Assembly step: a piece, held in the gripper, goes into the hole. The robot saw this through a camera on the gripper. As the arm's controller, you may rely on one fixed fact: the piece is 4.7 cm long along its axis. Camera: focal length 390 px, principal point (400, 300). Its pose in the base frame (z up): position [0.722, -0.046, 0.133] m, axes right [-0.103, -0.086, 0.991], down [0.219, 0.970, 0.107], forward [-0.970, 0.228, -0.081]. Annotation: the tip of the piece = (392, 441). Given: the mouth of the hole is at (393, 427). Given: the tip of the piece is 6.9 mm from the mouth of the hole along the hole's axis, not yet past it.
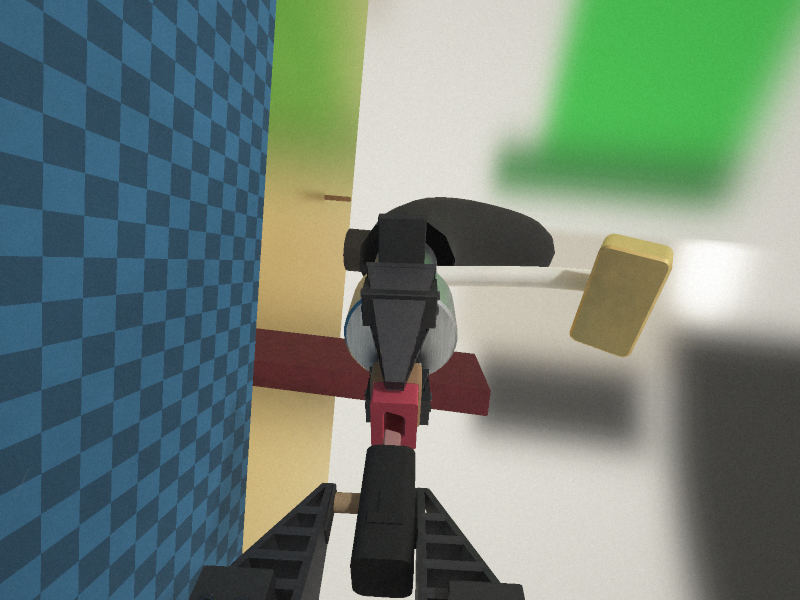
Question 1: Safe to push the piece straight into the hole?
Yes. It's lined up and straight, so push it straight in.
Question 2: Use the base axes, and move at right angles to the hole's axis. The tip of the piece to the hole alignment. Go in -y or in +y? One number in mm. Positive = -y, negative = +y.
0.0
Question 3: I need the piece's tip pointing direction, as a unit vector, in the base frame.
[-0.95, -0.29, -0.08]
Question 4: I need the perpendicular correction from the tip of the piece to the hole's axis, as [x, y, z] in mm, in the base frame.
[0.0, 0.0, 0.0]
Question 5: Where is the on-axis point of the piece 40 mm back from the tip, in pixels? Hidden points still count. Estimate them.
(384, 552)
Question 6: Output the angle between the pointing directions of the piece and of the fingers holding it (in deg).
0°
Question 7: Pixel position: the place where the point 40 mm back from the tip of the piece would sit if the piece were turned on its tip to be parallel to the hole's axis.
(384, 552)
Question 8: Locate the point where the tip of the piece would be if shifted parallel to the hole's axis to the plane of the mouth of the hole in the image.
(393, 427)
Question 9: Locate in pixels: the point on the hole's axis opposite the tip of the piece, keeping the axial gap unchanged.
(392, 441)
